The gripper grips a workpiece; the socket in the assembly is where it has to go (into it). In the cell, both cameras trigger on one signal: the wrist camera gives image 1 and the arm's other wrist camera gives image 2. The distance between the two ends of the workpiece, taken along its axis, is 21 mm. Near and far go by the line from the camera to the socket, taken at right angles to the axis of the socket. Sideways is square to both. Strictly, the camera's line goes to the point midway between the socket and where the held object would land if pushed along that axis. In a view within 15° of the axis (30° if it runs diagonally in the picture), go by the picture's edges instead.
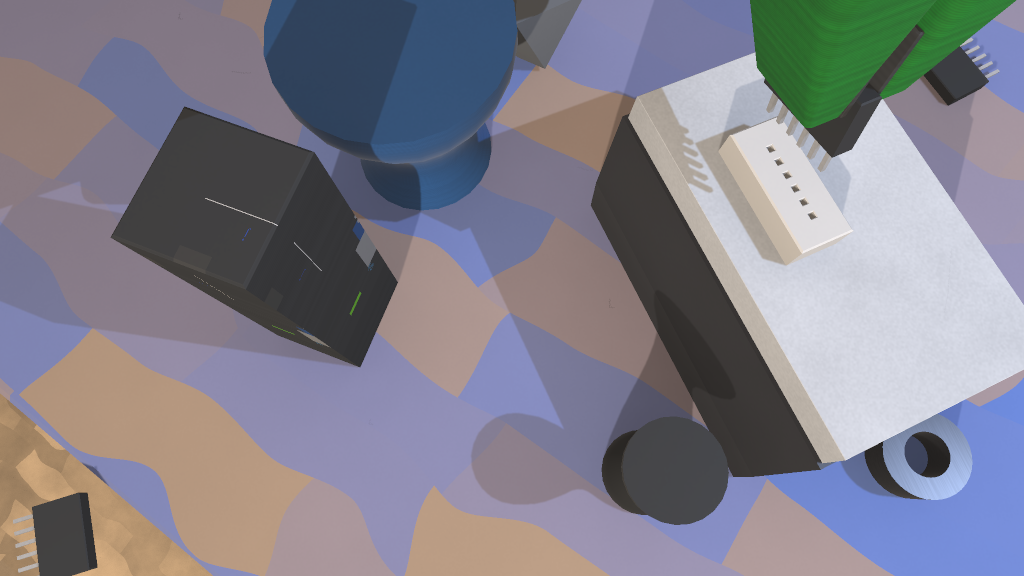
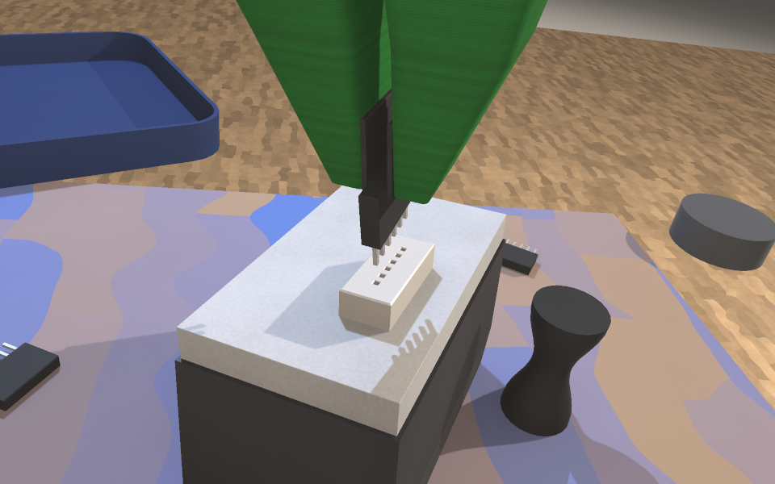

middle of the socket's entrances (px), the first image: [791, 181]
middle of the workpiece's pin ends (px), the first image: [794, 139]
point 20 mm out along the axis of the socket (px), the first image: [839, 133]
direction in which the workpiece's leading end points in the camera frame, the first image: [0.05, 0.48, 0.88]
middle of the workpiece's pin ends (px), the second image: [391, 239]
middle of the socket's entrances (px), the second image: [390, 265]
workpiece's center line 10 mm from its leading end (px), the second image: [390, 206]
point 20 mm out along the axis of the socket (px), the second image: [394, 194]
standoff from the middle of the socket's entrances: 10.7 mm
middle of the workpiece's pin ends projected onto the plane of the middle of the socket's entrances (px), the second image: [388, 277]
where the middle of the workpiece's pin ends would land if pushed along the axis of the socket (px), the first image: [772, 164]

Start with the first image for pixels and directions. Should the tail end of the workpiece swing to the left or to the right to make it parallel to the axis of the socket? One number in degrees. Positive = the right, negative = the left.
+12

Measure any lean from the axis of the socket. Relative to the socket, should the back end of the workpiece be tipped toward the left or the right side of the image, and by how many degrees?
Toward the right side, 12 degrees

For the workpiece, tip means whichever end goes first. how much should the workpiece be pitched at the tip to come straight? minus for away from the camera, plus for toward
-4°

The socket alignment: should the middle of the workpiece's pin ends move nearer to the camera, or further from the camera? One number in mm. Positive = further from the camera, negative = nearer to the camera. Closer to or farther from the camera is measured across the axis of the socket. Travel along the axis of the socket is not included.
-0.3
